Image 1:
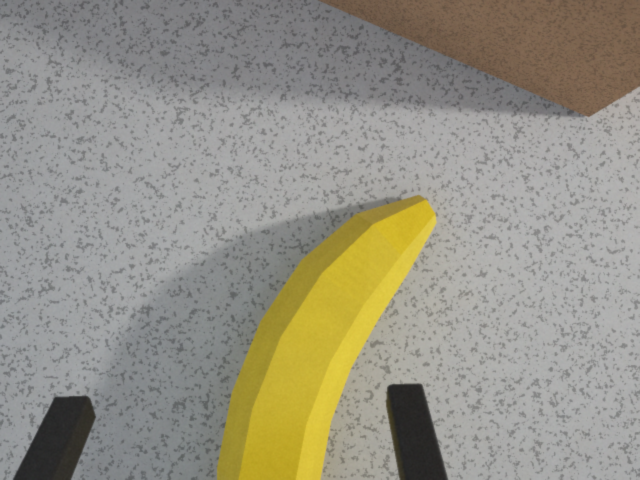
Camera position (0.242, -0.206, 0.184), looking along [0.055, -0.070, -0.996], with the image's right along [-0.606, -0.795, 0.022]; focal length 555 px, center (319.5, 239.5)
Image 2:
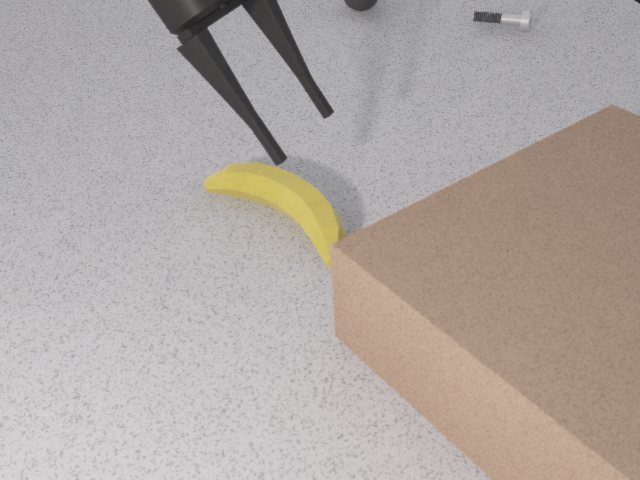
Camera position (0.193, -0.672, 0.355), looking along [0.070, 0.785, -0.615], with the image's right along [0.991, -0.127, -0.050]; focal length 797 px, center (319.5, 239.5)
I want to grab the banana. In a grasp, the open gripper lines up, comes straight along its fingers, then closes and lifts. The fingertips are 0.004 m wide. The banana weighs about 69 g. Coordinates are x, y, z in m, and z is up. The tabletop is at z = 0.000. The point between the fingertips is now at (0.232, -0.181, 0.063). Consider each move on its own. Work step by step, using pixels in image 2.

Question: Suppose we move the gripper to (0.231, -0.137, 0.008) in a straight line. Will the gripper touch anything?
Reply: Path of the gripper's tip: (306, 137) to (303, 170)
Height above the table: 0.063 m to 0.008 m
After 0.046 m, a finger hits the banana at (278, 183).
Answer: Yes.

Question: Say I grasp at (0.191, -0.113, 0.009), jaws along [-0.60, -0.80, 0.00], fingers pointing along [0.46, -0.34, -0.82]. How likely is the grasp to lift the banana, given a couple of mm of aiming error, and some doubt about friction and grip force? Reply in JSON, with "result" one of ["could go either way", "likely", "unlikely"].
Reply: Open fingertips: (229, 178) and (271, 141)
Their height above the table: 0.009 m
Way in: a finger hits the banana at (217, 172).
Answer: {"result": "unlikely"}

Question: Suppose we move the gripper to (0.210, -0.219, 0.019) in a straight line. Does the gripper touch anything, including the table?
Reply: Path of the gripper's tip: (306, 137) to (286, 223)
Height above the table: 0.063 m to 0.019 m
After 0.050 m, a finger hits the banana at (308, 183).
Answer: Yes
